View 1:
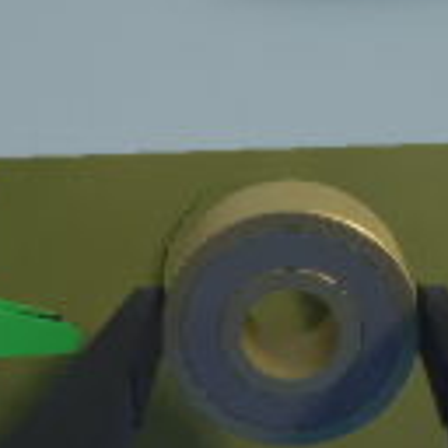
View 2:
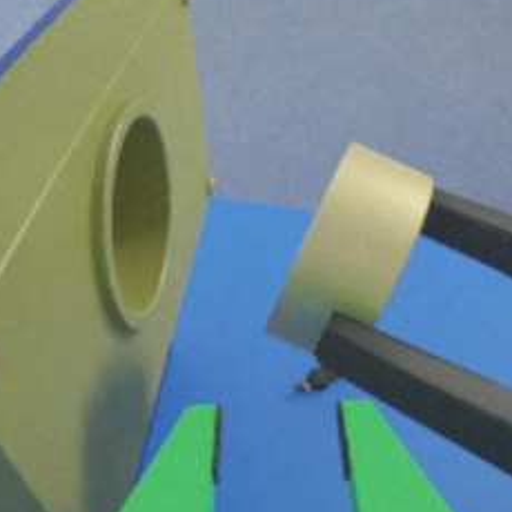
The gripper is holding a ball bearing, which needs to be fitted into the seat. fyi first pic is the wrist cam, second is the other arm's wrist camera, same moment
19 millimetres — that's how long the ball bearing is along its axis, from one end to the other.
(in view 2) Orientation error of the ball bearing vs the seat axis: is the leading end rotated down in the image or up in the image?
Up
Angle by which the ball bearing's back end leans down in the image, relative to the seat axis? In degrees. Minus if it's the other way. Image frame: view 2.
+24
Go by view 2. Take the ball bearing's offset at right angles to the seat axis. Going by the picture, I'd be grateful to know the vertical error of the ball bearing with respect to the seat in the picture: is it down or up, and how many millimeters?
Down, 4 mm
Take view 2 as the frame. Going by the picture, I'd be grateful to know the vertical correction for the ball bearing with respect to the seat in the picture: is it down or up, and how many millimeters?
Up, 4 mm
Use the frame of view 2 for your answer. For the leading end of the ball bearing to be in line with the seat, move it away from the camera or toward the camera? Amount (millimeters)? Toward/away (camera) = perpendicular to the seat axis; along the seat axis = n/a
5 mm away
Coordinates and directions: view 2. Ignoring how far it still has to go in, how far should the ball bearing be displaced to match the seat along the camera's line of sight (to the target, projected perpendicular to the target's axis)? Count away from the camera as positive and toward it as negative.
+5 mm
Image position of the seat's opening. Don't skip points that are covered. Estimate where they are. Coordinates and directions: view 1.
x=276, y=286
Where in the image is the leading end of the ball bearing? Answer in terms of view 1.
x=290, y=295
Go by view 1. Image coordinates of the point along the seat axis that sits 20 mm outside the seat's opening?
x=298, y=289
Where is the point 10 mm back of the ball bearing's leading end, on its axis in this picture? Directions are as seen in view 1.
x=290, y=315
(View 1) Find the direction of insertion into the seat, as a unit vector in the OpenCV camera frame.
[-0.25, -0.07, 0.97]
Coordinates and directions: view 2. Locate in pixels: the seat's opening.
x=145, y=215
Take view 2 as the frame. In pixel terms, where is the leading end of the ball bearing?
x=309, y=237
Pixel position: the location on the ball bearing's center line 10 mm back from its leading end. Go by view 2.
x=351, y=257
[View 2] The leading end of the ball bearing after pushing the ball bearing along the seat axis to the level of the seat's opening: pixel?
x=138, y=233
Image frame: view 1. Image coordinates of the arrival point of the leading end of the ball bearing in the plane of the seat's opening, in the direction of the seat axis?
x=249, y=288
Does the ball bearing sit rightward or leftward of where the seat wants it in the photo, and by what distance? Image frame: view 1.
Leftward, 7 mm
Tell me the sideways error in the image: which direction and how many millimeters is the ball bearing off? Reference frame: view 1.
Left, 7 mm
